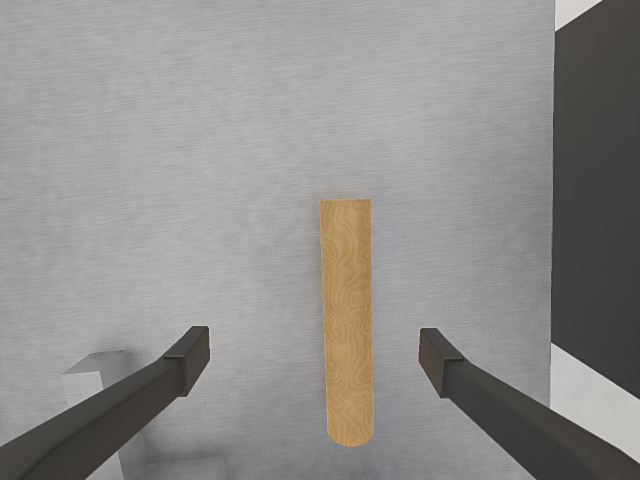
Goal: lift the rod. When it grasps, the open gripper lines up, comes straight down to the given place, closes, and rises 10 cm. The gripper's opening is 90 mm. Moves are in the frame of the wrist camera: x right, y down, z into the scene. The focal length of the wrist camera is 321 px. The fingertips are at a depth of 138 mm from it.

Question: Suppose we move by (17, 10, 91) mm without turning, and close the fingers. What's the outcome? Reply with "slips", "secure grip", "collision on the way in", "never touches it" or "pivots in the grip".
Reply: secure grip

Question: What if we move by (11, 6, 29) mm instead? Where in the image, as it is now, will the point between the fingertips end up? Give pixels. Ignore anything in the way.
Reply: (335, 336)

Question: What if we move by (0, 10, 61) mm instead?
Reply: (316, 328)

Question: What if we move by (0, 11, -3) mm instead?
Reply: (314, 371)

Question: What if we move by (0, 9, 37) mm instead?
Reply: (315, 339)

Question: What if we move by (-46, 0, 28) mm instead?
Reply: (226, 326)

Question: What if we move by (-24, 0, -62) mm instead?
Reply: (209, 429)

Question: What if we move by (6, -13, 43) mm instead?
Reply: (325, 297)

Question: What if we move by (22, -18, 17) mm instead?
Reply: (361, 296)
